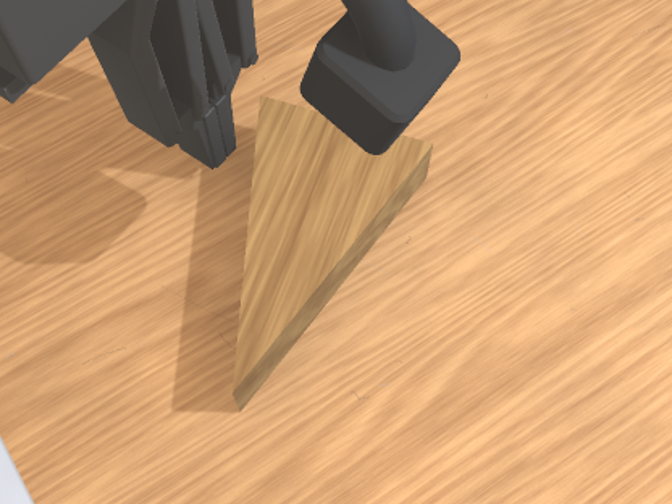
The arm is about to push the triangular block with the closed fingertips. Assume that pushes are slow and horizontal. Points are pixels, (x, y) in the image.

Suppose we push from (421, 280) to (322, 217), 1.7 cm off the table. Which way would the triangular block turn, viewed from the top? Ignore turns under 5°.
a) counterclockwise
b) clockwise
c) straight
c
